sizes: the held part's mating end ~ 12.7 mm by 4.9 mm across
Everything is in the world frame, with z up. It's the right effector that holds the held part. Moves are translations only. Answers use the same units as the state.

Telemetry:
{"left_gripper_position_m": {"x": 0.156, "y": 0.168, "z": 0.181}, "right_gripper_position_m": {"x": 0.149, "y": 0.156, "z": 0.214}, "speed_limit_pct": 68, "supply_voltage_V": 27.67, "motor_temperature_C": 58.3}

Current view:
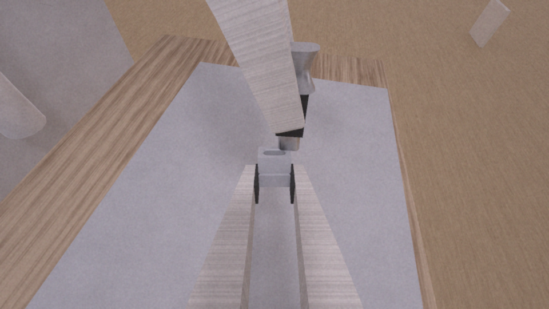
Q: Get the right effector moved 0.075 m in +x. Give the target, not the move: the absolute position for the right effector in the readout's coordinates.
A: {"x": 0.224, "y": 0.156, "z": 0.214}
